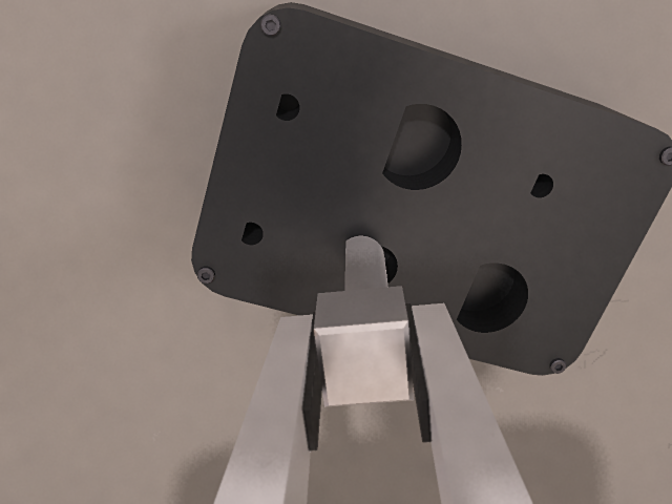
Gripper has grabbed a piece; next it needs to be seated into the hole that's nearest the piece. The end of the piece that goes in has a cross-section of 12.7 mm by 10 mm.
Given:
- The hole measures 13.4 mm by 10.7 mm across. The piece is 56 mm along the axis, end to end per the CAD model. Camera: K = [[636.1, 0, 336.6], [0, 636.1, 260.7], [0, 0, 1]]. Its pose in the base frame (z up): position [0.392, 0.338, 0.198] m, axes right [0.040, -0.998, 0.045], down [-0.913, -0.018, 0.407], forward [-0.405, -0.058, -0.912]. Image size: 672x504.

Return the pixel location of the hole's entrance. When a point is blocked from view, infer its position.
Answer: (374, 267)

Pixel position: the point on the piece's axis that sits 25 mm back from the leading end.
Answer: (362, 297)

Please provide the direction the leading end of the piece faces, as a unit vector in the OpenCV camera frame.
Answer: [0.02, -0.38, 0.92]

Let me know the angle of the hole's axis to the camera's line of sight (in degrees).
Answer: 25

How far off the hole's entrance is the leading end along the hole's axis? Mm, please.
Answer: 4.2 mm

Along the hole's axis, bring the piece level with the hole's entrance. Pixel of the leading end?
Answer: (359, 251)

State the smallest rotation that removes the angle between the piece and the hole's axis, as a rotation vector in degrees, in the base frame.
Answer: [4, -1, 0]

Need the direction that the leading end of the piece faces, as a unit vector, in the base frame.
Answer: [-0.02, -0.07, -1.00]

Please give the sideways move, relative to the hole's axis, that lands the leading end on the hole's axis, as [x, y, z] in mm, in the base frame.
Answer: [-4.7, -4.3, 0.0]

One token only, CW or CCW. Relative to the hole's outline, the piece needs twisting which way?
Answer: CW

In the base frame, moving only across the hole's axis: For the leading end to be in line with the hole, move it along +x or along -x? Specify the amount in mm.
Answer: 4.7 mm -x

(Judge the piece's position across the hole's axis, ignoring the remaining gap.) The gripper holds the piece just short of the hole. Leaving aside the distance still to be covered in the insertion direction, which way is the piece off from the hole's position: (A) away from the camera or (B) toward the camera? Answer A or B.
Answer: B

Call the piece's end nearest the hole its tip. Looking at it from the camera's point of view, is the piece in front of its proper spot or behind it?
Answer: front

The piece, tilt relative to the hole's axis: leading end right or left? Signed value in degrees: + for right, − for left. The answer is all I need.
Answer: 3

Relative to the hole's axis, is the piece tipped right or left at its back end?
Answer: left

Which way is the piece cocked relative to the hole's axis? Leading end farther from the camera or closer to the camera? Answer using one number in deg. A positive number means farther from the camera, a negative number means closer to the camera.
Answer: 2

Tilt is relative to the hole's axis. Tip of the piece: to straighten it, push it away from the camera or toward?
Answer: Toward

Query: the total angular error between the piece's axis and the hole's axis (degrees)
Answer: 4

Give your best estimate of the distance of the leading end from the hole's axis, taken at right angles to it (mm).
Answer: 6.4
